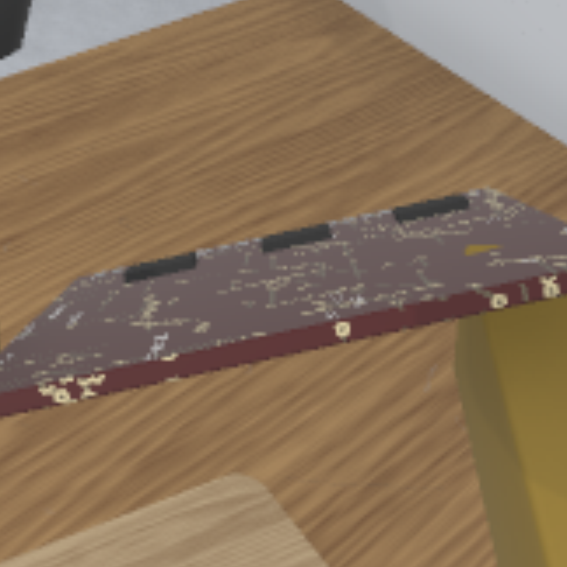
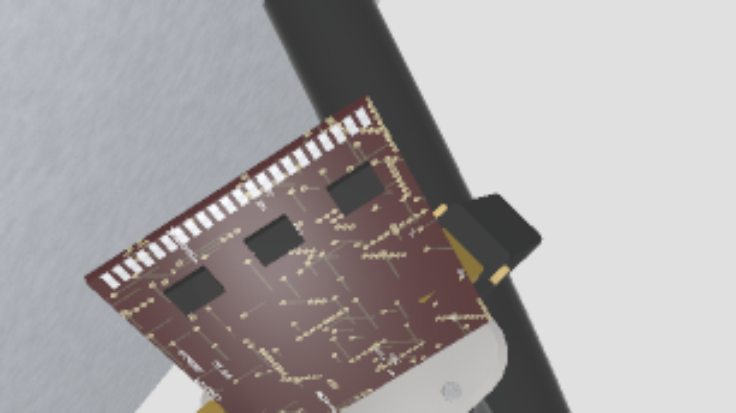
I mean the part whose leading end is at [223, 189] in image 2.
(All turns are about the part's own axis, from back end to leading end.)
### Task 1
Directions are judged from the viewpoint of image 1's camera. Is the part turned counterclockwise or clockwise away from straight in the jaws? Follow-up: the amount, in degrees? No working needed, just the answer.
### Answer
Counterclockwise, 13 deg
